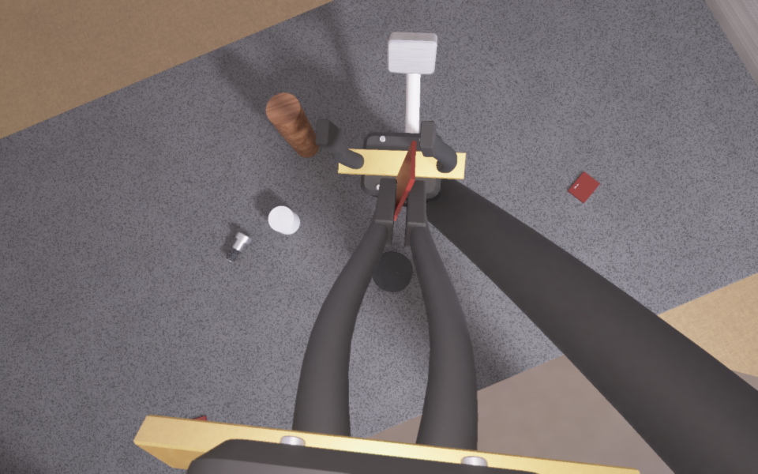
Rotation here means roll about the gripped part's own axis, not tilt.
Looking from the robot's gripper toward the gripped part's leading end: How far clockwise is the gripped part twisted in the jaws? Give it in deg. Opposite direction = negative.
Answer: 17
